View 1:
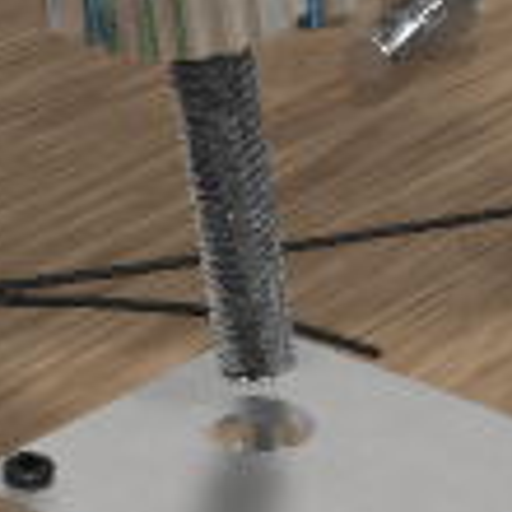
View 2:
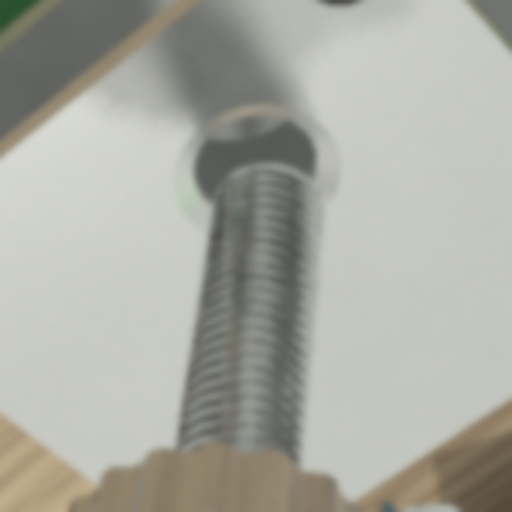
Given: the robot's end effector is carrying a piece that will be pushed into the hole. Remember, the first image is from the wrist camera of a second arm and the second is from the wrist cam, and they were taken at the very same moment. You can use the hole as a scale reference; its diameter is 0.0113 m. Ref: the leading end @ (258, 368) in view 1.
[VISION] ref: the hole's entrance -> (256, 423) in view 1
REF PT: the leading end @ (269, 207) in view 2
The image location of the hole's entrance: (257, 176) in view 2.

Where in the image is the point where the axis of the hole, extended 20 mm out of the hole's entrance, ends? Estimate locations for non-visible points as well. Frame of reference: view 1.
(267, 271)

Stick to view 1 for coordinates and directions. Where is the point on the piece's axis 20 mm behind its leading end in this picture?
(234, 216)

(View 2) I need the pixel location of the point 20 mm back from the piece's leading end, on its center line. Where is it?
(250, 356)

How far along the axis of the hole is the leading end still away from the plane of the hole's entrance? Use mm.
7 mm

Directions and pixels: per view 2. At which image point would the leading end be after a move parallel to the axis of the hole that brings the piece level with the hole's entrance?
(259, 162)

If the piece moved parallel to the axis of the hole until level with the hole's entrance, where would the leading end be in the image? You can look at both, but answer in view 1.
(254, 417)

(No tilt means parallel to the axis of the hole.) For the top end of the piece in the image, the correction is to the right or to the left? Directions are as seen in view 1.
right

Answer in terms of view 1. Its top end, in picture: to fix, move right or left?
right

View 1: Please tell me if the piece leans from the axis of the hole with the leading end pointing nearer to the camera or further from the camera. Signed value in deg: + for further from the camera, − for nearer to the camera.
3

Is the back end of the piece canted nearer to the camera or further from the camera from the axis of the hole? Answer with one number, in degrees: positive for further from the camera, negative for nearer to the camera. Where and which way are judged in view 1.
-3

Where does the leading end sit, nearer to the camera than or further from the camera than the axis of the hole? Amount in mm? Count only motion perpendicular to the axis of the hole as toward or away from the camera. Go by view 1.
Further, 1 mm

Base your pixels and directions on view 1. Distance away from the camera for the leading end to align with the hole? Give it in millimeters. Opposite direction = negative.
-1

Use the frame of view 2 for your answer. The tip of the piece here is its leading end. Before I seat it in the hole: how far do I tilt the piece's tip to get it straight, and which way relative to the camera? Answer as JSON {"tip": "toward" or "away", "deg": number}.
{"tip": "toward", "deg": 3}

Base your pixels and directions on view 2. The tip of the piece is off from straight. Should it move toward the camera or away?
toward

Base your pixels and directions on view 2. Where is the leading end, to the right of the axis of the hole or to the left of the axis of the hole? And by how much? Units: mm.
0 mm

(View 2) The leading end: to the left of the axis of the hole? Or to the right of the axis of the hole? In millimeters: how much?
0 mm
